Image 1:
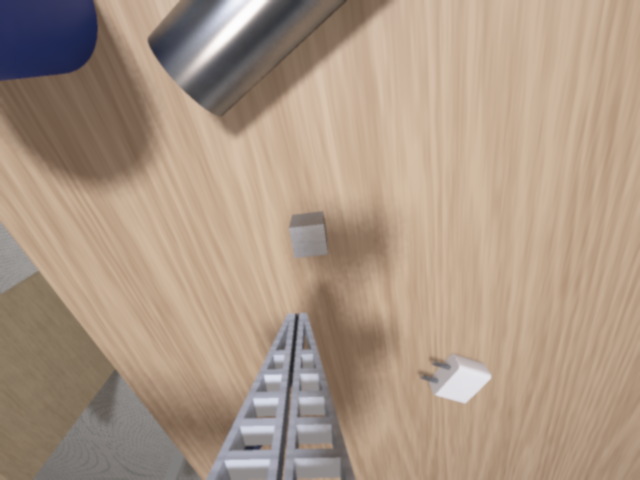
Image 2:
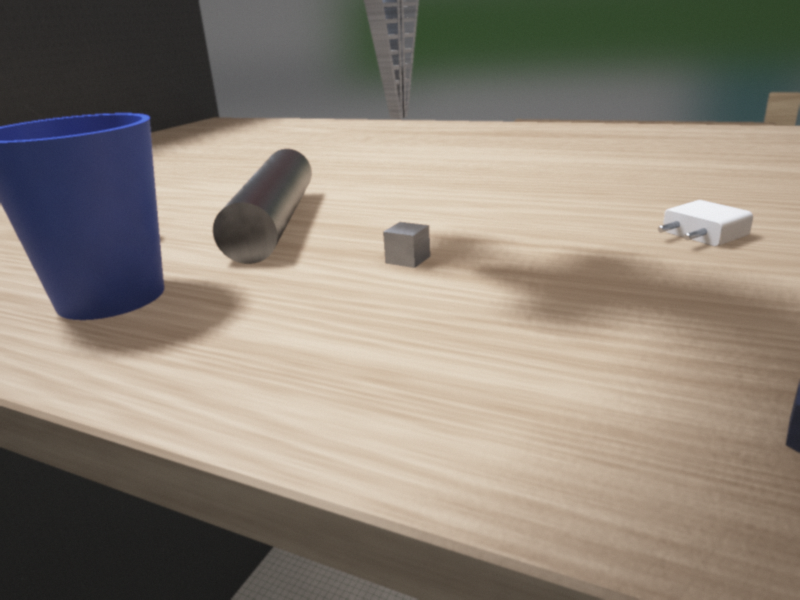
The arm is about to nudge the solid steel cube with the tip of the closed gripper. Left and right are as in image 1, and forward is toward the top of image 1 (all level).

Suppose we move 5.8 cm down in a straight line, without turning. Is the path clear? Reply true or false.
true
